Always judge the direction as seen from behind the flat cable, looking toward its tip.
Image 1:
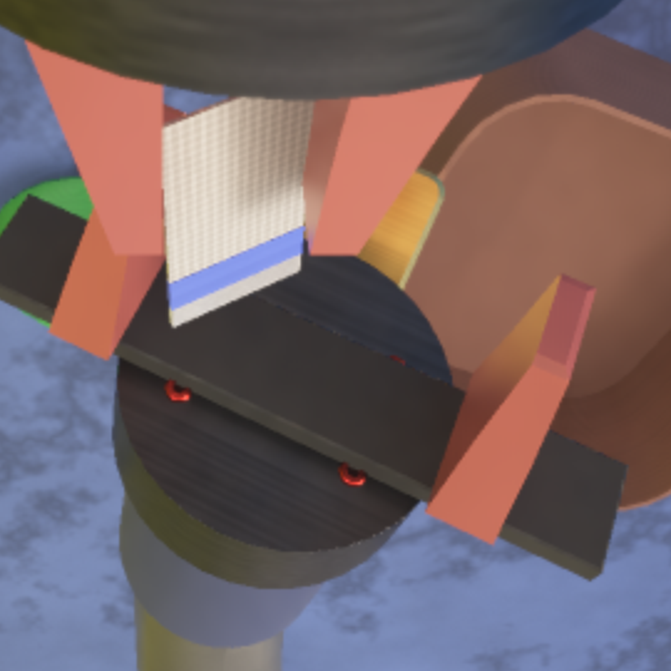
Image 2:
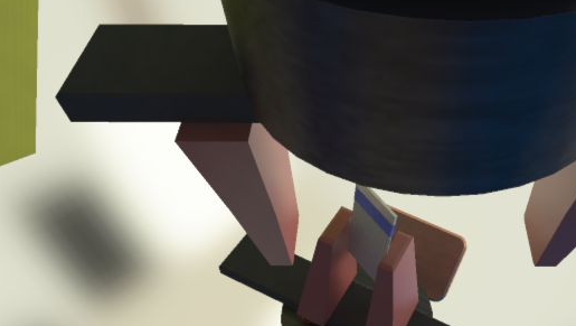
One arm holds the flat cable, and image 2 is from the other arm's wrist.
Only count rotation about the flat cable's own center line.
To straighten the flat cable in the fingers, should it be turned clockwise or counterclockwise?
clockwise
